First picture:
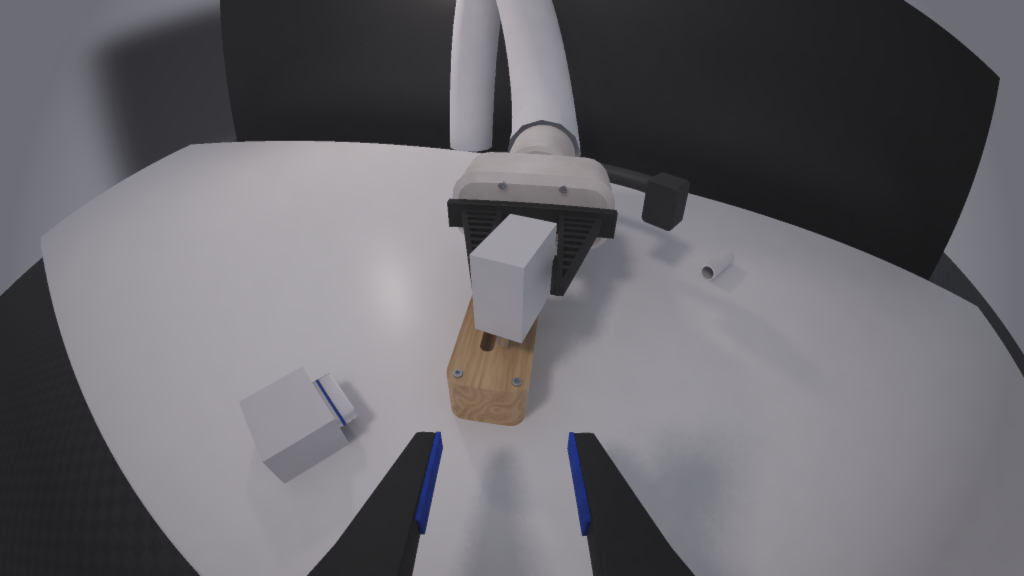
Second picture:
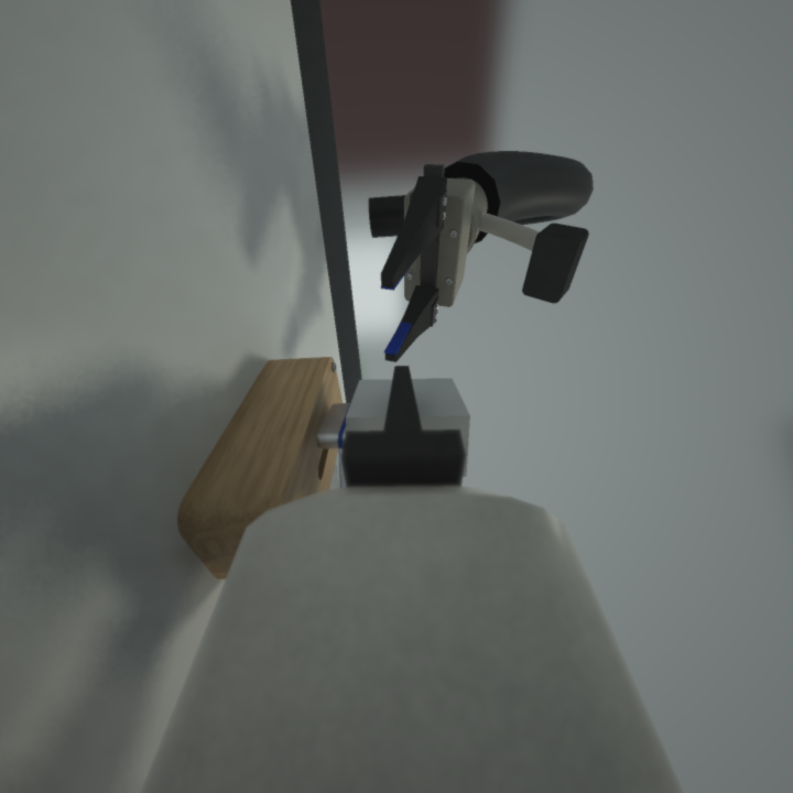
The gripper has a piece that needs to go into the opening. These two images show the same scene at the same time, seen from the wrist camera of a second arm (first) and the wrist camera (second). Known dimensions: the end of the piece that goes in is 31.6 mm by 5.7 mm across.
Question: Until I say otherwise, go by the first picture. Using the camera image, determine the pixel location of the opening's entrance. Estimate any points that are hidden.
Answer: [492, 327]

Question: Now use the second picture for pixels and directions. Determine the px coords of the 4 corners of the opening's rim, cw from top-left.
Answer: [331, 412], [334, 424], [320, 483], [317, 471]

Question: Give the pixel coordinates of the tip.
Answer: [326, 424]

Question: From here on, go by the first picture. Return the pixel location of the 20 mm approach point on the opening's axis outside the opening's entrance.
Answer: [492, 295]

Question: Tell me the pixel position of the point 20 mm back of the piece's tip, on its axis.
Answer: [515, 294]

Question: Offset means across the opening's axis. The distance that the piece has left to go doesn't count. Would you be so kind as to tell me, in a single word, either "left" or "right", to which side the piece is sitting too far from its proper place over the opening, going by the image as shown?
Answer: right

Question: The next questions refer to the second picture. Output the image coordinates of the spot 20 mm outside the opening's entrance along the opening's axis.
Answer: [377, 443]

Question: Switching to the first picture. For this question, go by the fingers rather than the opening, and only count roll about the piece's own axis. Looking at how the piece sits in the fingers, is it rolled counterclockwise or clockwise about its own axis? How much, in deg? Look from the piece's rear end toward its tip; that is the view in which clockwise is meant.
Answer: clockwise, 16 degrees

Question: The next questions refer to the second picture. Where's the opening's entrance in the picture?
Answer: [326, 445]

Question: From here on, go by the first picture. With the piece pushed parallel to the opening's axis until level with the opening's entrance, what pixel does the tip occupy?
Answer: [514, 329]

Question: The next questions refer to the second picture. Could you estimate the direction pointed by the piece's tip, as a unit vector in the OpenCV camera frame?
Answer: [-1.00, 0.02, 0.02]

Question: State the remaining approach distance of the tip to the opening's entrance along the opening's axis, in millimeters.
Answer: 2 mm

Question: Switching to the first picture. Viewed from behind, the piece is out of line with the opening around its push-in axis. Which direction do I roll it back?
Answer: Counterclockwise

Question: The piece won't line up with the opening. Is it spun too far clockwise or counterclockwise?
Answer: It's spun 16° too far clockwise.

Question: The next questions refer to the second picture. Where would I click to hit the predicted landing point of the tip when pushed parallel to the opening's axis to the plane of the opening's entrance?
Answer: [321, 424]

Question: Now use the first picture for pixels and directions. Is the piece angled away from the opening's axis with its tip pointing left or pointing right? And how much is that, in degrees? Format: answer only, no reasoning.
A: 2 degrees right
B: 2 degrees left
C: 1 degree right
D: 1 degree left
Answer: A

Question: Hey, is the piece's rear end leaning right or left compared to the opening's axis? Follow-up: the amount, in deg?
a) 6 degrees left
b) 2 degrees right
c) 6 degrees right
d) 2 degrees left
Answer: d

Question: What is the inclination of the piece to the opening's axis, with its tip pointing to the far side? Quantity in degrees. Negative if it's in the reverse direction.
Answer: 0

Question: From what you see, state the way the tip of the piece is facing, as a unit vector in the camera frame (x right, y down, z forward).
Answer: [-0.01, 0.79, 0.61]

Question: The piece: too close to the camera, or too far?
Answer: Too close

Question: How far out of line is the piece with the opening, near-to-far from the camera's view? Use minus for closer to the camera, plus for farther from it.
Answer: -1 mm

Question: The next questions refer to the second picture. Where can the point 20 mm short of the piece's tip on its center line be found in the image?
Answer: [379, 423]

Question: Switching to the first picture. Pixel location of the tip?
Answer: [515, 326]

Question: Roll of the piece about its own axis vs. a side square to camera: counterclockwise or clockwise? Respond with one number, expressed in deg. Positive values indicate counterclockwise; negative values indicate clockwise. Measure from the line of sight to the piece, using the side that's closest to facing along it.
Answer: -23

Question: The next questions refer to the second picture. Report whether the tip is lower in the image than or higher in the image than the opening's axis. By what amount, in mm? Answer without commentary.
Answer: higher, 8 mm

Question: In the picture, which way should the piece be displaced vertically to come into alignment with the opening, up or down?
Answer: Down
